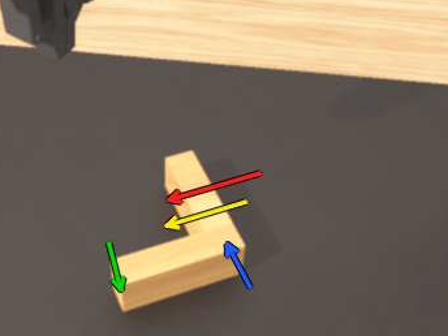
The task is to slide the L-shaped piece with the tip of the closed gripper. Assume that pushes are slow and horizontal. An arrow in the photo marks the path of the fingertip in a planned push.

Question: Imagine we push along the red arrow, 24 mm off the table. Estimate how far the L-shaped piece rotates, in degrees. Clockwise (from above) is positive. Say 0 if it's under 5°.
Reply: -35
